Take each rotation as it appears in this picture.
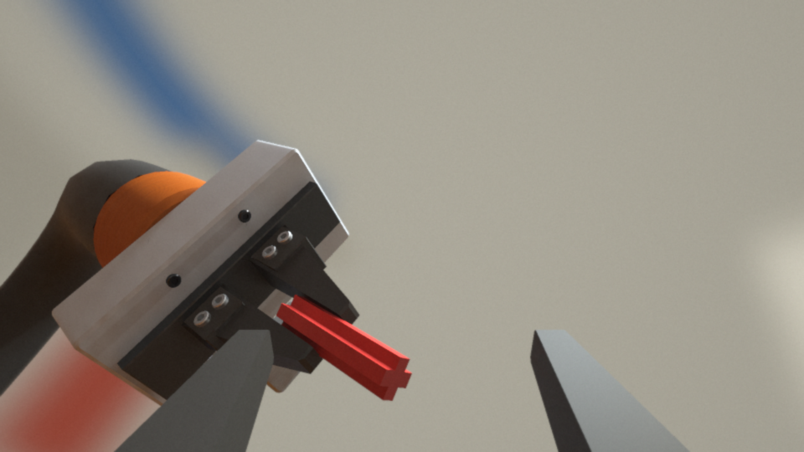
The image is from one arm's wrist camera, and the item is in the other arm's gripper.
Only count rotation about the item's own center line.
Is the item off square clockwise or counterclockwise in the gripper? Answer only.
Counterclockwise
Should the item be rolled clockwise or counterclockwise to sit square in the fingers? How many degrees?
Clockwise, 26°
